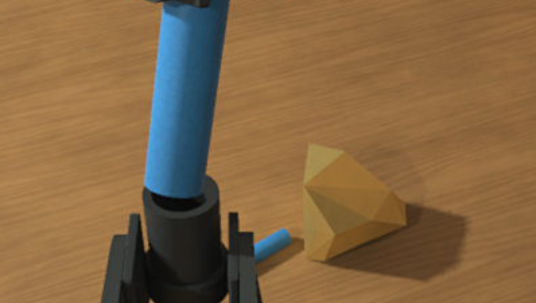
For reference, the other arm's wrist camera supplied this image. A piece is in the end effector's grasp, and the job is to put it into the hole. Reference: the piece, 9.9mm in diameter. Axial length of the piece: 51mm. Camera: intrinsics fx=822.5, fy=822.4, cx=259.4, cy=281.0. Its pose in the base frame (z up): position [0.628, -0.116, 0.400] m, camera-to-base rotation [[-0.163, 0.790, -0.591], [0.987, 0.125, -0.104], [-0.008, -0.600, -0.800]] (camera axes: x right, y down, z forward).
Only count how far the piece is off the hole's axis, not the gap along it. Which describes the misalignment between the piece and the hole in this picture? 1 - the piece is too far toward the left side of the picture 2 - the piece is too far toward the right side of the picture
1

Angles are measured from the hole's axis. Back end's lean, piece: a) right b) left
a

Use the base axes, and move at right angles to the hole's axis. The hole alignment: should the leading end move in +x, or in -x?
-x

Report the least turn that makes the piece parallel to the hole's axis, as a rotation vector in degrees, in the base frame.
[6, 20, 1]

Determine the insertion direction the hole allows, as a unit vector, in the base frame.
[0.14, 0.02, -0.99]

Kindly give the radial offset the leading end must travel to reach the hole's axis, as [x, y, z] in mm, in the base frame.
[-8.4, -1.5, -1.2]

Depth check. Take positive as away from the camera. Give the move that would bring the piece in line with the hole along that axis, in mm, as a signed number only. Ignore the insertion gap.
+8.6

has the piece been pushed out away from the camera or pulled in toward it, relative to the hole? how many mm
pulled in toward the camera, 8.6 mm

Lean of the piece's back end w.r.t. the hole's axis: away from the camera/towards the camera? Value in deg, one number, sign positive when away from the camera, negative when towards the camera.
17

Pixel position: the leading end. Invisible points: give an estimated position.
(174, 186)

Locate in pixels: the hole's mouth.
(180, 192)

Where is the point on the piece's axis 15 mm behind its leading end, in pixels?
(184, 97)

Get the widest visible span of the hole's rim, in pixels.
59

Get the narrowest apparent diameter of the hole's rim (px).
37

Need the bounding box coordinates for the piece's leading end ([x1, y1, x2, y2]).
[144, 175, 203, 197]

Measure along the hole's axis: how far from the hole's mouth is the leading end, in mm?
8.5 mm

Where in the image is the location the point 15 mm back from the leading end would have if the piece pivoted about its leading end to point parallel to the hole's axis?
(166, 109)

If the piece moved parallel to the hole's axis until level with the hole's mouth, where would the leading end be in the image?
(177, 224)
